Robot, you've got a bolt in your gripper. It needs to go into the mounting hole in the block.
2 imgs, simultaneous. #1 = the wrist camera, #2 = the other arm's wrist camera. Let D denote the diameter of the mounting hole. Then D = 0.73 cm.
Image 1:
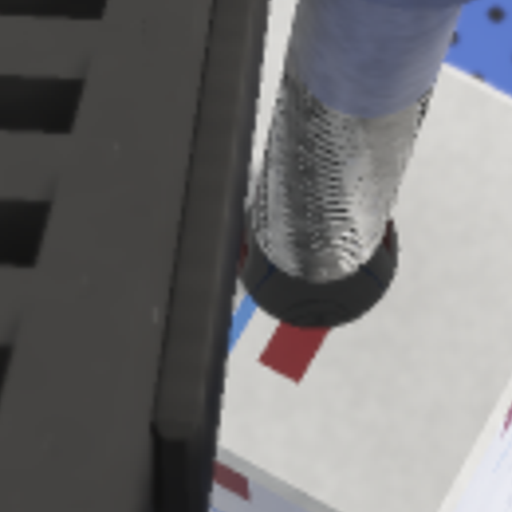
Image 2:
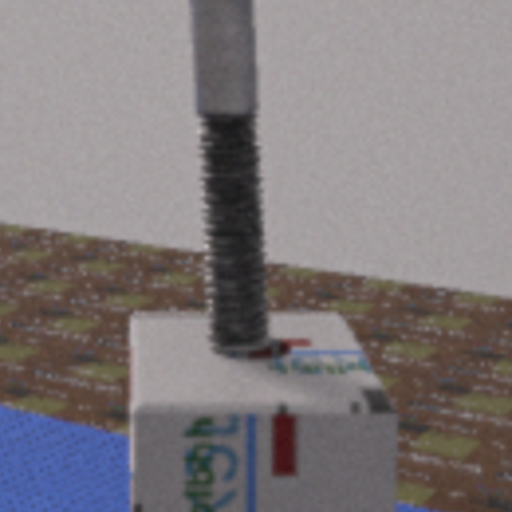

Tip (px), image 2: [239, 345]
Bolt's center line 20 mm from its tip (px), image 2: [228, 124]
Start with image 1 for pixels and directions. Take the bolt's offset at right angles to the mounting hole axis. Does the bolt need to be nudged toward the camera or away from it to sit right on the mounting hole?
Toward it
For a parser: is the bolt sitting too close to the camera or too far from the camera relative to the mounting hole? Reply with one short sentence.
It is too far from the camera.
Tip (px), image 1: [317, 221]
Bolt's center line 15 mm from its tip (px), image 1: [350, 103]
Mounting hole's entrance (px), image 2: [250, 347]
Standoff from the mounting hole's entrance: 0.4 mm
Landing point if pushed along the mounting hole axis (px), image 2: [239, 349]
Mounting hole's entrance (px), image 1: [316, 250]
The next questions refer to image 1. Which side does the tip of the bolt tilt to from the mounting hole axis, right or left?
Left
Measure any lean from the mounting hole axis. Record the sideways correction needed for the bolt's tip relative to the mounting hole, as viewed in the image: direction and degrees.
Right, 5.6°
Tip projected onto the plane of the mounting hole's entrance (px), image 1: [317, 223]
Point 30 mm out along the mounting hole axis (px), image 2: [252, 19]
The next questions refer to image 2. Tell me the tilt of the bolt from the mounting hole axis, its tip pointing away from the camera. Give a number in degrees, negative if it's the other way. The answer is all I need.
-4.6
